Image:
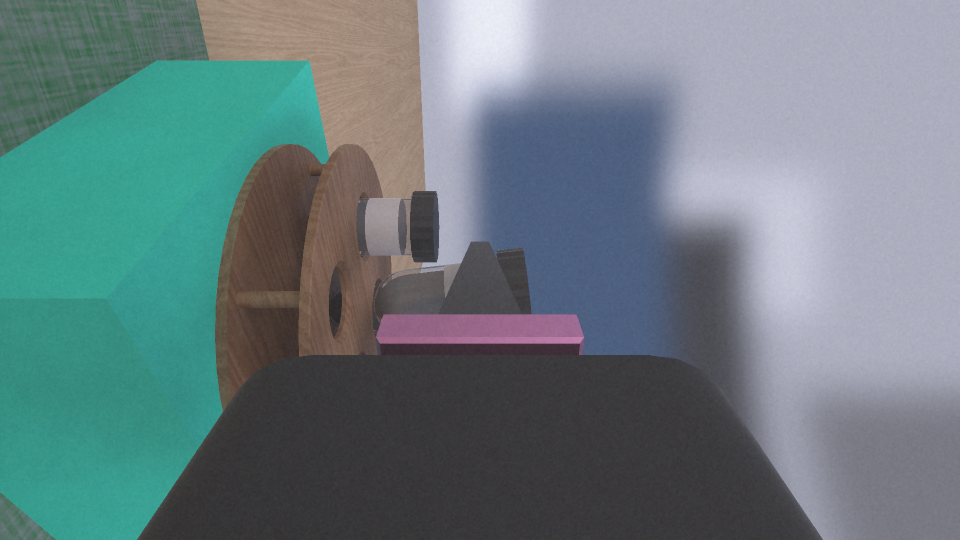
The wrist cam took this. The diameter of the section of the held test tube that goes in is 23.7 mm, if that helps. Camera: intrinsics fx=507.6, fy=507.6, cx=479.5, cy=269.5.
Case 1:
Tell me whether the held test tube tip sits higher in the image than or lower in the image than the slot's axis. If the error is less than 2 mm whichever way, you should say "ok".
ok
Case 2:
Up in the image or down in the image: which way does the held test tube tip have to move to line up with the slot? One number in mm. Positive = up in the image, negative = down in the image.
+1.6
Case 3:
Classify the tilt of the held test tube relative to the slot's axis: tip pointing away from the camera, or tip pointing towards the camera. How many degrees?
Away, 3°
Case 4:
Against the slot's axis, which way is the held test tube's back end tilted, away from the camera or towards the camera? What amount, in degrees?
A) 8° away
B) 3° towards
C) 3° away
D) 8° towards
B
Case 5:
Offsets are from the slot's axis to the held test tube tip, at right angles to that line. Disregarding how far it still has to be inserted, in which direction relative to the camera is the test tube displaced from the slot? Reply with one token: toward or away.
away
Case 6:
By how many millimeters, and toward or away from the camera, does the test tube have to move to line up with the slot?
2.5 mm toward the camera.
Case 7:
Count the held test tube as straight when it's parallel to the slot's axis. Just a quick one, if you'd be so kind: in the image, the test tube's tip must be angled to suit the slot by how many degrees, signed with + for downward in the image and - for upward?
-6°
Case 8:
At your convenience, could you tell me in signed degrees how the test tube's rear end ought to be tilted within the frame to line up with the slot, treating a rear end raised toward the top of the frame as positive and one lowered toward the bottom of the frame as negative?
-6°
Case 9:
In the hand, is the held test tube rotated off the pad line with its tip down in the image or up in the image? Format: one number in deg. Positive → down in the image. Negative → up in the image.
+7
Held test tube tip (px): [375, 307]
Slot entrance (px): [341, 302]
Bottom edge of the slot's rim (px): [340, 338]
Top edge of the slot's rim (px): [341, 266]
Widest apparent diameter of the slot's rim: 72 px
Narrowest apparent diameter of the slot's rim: 20 px
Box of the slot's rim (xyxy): [330, 266, 350, 338]
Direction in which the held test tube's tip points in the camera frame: [-0.99, 0.11, 0.05]
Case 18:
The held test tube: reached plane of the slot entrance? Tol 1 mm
No
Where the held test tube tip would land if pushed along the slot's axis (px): [343, 307]
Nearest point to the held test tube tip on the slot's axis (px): [374, 302]
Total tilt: 7°
